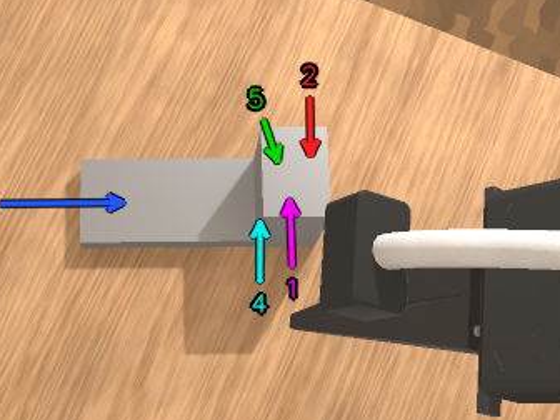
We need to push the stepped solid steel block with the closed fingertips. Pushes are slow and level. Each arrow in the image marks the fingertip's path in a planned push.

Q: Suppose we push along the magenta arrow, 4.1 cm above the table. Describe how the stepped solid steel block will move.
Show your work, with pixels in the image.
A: The push goes from (292, 265) to (289, 201).
In the image, it goes mostly up.
The center of mass is at (241, 194). Projected to the push's height, it's at (243, 184).
The push's line passes right of the center of mass.
Pushing up, right of the center of mass, turns it counterclockwise.
Answer: It slides, and turns counterclockwise by about 15° (seen from above).
